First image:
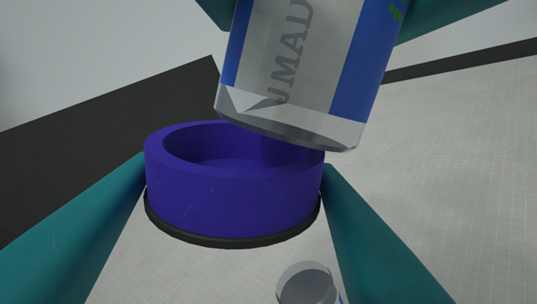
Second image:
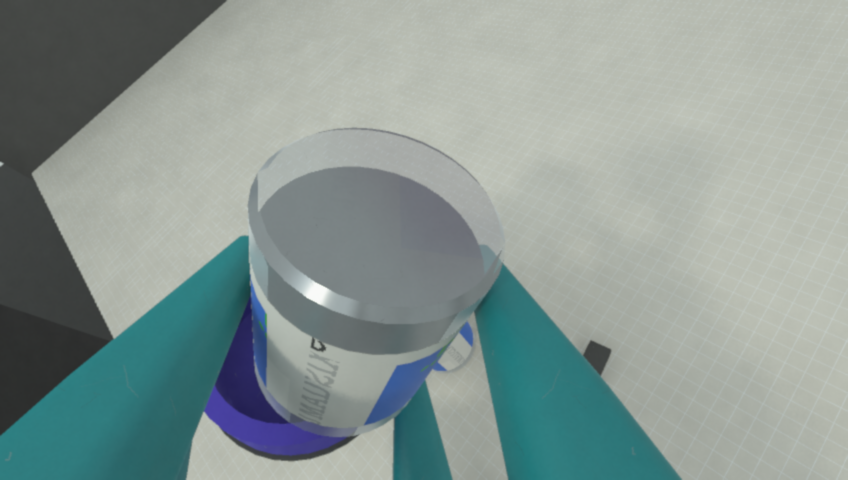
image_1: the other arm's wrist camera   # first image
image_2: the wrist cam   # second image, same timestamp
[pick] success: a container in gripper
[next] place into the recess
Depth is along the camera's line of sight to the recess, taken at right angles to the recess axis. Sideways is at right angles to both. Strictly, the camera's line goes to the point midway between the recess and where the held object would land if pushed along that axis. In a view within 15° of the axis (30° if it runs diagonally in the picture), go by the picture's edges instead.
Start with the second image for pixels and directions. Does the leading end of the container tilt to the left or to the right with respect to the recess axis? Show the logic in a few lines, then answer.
Leading end at (342, 351)
50 mm back along its center line: (370, 260)
If it were straight, that would be at (329, 276)
The difference has a component of 45.4 px to the right
At about 4.32 px/mm, that's 45.4 / 4.32 = 10.5 mm
Its tail end leans asin(10.5 / 50) = 12° that way, so its leading end points to the left
Final answer: left
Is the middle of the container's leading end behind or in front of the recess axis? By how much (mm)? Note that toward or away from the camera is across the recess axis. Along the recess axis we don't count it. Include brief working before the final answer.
The second image: leading end at (342, 351), recess at (296, 335)
The first image: leading end at (284, 130), recess at (238, 140)
Let g be the gap along the axis, d the offset away from the second image's camera, and s the offset to the right in the second image
s ≈ 12.8 mm
In the second image it looks -10.9 mm out along the axis: 0.4 g + 0.91 d - 0.09 s = -10.9
In the first image it looks 4.8 mm out along the axis: 0.95 g + 0.29 d + 0.1 s = 4.8
Solving: g = 8.1 mm, d = -14.3 mm
Final answer: 14.3 mm in front
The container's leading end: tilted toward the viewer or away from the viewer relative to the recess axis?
toward
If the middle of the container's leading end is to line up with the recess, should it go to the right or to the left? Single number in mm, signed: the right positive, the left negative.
-12.8
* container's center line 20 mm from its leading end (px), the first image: (299, 75)
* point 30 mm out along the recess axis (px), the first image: (242, 63)
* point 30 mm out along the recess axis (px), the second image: (280, 296)
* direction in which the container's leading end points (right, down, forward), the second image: [-0.28, 0.63, 0.72]
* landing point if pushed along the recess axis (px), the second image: (343, 359)
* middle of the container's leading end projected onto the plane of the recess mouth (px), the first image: (282, 150)
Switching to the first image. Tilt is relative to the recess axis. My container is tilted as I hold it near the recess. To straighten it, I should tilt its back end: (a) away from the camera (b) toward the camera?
b
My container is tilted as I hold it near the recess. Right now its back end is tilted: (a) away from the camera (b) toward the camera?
a
